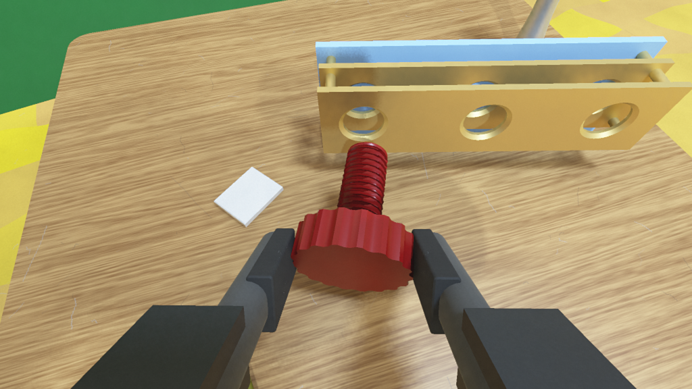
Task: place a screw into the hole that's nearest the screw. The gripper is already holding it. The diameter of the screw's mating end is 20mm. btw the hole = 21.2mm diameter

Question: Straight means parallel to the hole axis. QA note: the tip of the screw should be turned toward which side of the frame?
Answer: Left
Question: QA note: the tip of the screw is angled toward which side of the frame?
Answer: Right
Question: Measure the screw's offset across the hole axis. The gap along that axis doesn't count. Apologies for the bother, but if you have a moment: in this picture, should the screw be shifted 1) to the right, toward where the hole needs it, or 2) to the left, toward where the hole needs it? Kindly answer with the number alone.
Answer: 2
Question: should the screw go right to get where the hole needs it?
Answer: no
